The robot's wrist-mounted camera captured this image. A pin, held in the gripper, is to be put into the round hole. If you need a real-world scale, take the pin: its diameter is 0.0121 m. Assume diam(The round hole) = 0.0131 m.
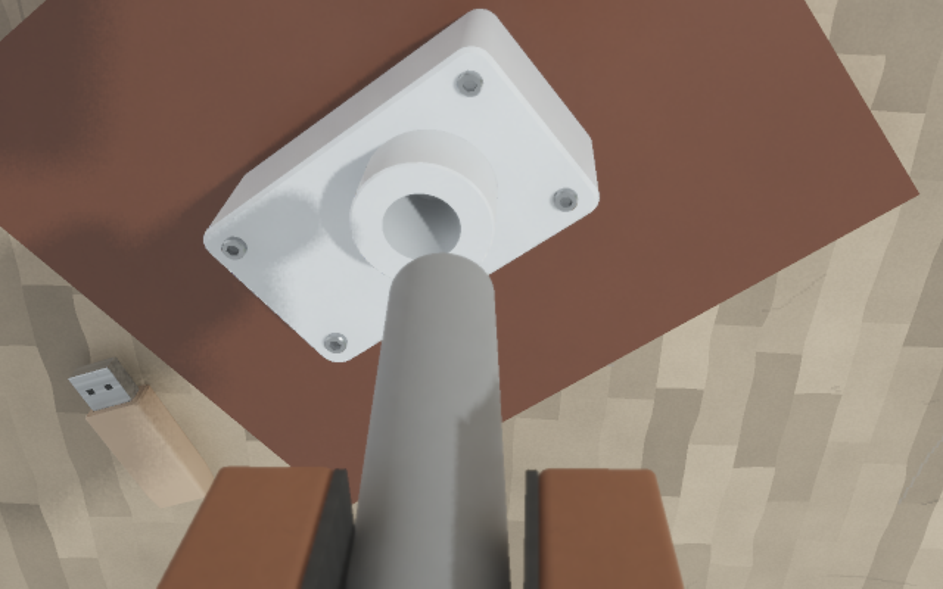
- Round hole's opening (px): [421, 227]
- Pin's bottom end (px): [442, 297]
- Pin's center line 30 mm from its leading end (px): [432, 512]
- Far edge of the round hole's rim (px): [415, 259]
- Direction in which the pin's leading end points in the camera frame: [-0.08, -0.41, 0.91]
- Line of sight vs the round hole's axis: 33°
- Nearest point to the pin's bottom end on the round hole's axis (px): [382, 388]
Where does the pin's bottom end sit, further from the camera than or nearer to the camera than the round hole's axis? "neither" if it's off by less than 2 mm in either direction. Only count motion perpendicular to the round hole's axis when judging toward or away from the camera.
Nearer
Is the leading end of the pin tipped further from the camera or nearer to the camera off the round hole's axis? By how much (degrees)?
Further, 3°
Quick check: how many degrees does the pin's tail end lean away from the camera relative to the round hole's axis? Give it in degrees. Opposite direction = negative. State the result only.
-3
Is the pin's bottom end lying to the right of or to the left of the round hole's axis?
Right
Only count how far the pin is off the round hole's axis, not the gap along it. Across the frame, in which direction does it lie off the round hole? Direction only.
right
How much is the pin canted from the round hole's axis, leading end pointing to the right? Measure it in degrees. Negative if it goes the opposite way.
-4
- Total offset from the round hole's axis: 16 mm
